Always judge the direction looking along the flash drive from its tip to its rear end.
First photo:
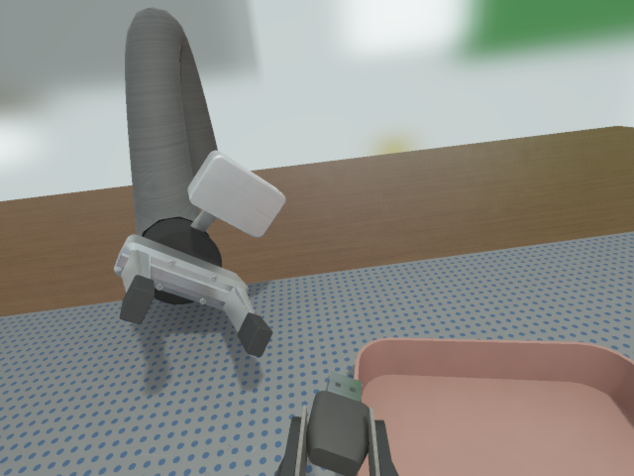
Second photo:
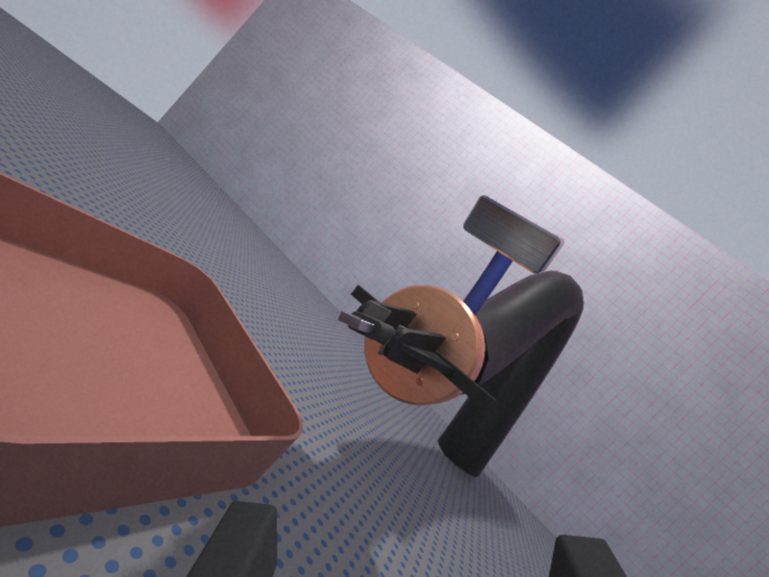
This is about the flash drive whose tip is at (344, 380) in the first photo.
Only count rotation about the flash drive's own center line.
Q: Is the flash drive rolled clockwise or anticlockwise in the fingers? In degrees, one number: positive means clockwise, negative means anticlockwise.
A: -15
